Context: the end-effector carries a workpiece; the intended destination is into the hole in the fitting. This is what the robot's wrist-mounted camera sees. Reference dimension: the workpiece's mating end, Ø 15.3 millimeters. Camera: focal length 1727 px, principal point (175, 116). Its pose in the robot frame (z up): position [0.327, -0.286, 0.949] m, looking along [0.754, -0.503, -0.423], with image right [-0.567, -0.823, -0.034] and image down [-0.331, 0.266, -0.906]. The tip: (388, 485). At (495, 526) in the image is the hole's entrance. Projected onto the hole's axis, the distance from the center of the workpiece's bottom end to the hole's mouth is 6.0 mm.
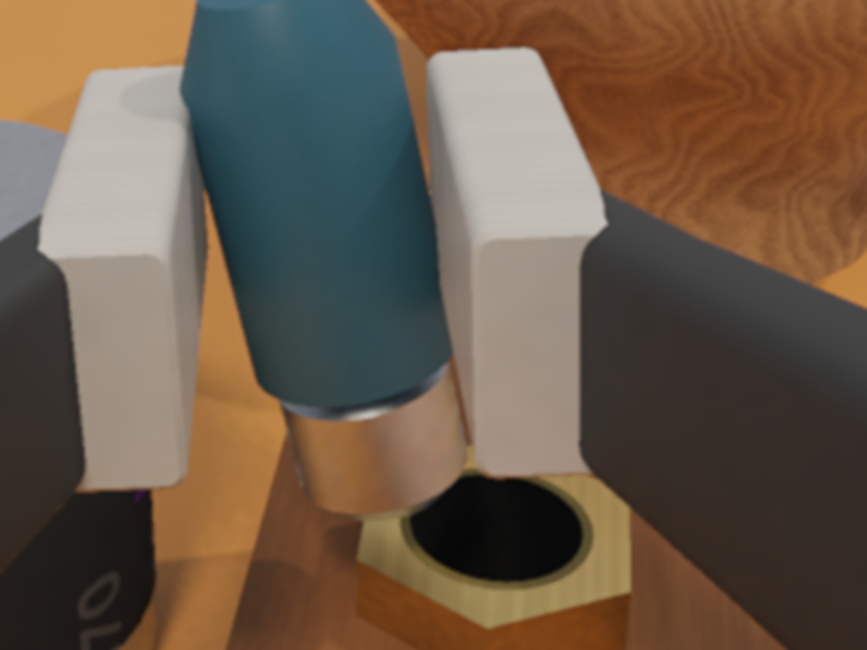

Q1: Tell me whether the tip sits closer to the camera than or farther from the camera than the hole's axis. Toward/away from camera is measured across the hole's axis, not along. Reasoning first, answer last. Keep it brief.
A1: Tip at (388, 485), hole at (495, 526)
Gap along the axis ≈ 6.0 mm
Pushed straight in, it lands at (387, 539)
Its miss has a component of 21.5 px closer to the camera
Scale that way ≈ 6.93 px/mm
Offset = 21.5 / 6.93 = 3.1 mm
So: closer
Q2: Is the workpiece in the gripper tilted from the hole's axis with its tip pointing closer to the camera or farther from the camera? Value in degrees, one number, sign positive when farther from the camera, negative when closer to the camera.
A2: -3
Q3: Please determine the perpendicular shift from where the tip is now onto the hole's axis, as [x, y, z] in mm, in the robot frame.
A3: [-4.6, -9.2, 0.0]
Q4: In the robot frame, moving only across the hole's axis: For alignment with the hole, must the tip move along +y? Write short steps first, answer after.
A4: Move right ≈ 9.8 mm, along [-0.69, -0.72, 0.00]
Move farther from the camera ≈ 3.1 mm, along [0.72, -0.69, 0.00]
y: 9.8 × -0.72 + 3.1 × -0.69 = -9.2 mm
So: no
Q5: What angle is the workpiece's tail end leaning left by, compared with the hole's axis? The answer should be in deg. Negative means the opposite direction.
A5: 13
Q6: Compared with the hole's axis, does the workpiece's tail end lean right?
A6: no
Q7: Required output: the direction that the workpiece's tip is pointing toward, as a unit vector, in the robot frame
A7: [-0.19, -0.12, -0.97]
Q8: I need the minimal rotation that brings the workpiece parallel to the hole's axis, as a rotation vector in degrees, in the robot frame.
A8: [7, -11, 0]
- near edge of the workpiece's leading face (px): (384, 520)
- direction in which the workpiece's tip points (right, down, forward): [0.24, 0.91, 0.33]
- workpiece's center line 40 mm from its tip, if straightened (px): (397, 80)
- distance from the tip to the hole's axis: 10.3 mm
